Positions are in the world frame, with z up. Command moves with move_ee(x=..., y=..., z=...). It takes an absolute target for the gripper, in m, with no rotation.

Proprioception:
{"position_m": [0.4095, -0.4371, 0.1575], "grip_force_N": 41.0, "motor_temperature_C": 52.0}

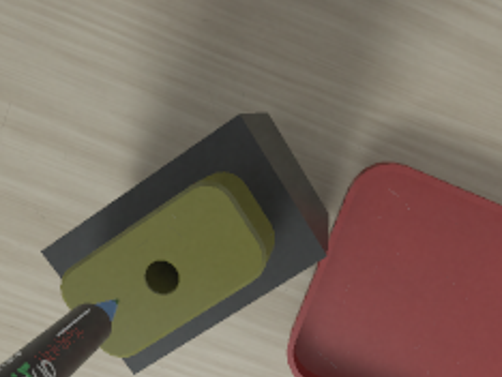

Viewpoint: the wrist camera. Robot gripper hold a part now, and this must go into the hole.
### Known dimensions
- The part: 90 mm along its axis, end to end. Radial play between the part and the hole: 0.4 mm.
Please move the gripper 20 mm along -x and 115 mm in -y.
move_ee(x=0.3895, y=-0.5521, z=0.1575)
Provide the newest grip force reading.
41.0 N
